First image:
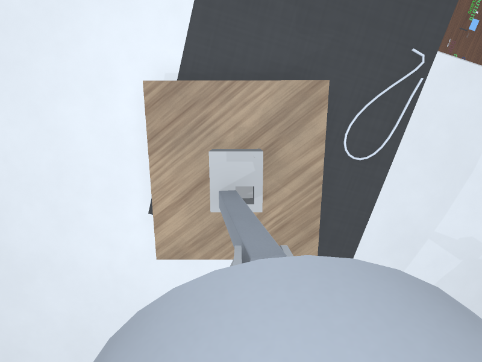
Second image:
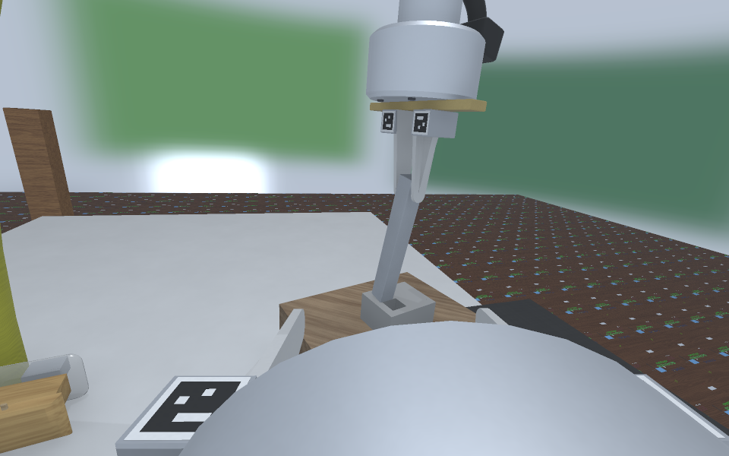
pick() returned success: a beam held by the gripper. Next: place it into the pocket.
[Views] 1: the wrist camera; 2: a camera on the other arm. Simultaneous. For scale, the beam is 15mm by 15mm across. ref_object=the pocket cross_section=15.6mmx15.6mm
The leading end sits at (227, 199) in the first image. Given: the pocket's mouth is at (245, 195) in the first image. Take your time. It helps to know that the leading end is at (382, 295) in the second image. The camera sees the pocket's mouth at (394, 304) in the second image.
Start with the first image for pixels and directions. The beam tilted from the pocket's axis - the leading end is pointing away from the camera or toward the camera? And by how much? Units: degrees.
1° away

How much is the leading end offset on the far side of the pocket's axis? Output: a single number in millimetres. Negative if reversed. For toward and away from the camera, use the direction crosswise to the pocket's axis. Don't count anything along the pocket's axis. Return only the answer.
3.4

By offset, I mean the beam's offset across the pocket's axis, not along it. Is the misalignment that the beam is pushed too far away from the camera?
Yes

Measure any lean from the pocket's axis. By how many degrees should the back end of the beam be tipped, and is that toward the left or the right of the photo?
11°, toward the left.

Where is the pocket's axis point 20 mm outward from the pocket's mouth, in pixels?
(245, 202)

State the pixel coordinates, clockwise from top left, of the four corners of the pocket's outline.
(235, 186), (254, 186), (254, 204), (235, 204)

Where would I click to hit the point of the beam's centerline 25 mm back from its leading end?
(232, 207)

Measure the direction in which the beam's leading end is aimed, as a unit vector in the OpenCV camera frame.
[-0.19, -0.19, 0.96]

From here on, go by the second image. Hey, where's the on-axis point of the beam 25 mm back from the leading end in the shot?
(387, 273)

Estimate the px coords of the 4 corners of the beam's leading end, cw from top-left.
(371, 292), (384, 289), (393, 299), (380, 302)

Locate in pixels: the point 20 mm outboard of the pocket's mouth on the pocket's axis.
(396, 284)

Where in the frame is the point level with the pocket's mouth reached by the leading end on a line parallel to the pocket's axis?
(382, 297)

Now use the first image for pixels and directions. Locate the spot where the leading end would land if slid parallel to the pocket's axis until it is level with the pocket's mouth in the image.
(227, 198)

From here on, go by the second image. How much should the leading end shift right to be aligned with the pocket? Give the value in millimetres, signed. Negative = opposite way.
11.7

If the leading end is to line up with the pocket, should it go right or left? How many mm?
11.7 mm right
